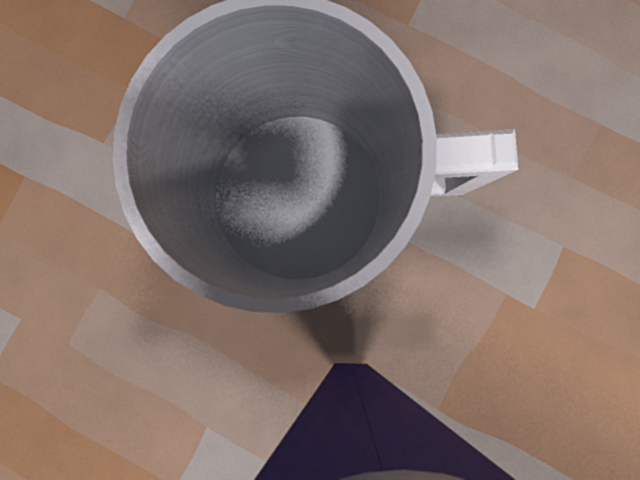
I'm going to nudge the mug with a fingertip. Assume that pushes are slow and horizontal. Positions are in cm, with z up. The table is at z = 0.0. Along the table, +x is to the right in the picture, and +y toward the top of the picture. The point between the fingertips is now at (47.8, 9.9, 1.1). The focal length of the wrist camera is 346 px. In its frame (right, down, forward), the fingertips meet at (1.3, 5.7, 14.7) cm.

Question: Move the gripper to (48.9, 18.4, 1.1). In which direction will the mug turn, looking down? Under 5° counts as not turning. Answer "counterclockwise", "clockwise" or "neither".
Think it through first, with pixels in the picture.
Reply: The push goes from (350, 374) to (373, 178).
In the picture, it goes mostly up.
The center of mass is at (306, 184). Projected to the push's height, it's at (309, 193).
The push's line passes right of the center of mass.
Pushing up, right of the center of mass, turns it counterclockwise.
Answer: counterclockwise

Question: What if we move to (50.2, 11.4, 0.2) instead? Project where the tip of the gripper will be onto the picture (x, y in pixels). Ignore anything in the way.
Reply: (401, 334)

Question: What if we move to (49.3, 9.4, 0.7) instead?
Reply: (383, 384)
